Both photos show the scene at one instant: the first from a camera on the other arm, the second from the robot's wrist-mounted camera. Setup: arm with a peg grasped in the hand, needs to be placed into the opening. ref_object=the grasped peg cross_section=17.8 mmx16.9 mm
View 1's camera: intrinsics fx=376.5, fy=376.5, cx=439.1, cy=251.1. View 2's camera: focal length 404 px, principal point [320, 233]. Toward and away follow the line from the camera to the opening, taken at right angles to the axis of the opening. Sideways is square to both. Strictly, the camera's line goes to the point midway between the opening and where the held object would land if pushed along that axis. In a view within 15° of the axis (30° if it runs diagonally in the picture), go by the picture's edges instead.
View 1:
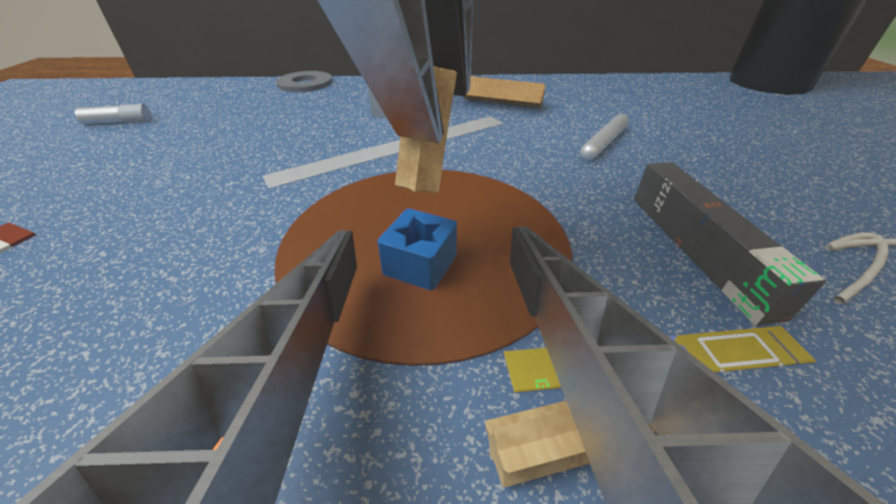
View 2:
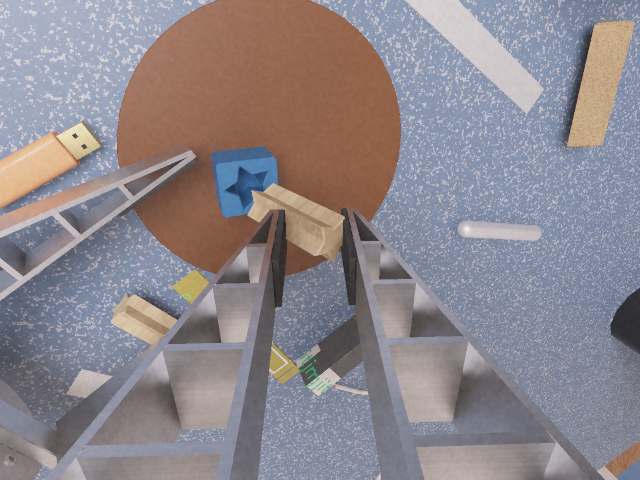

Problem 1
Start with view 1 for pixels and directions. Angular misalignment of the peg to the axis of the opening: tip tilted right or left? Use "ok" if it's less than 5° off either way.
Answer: Left
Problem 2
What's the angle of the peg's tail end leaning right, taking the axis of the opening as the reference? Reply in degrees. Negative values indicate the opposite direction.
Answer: 10
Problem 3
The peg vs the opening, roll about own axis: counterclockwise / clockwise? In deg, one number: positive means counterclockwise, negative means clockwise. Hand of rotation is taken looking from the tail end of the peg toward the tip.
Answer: 19
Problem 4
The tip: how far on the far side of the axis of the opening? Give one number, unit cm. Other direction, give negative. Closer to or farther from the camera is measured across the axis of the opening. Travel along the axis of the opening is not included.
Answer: 0.2
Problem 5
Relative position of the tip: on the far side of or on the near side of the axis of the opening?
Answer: Far side
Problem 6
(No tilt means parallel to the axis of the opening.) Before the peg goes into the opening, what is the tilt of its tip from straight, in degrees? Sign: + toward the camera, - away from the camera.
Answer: +18°
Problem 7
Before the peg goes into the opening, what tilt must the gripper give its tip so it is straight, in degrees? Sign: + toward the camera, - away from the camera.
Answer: -18°
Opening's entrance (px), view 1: [418, 230]
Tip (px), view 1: [417, 188]
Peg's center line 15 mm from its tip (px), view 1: [422, 151]
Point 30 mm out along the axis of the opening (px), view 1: [414, 169]
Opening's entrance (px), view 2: [249, 187]
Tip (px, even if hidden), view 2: [263, 202]
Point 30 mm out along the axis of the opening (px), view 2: [264, 212]
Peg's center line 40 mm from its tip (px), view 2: [325, 235]
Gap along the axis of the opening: 2.0 cm
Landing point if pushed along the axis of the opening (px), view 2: [253, 186]
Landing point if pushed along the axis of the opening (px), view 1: [419, 228]
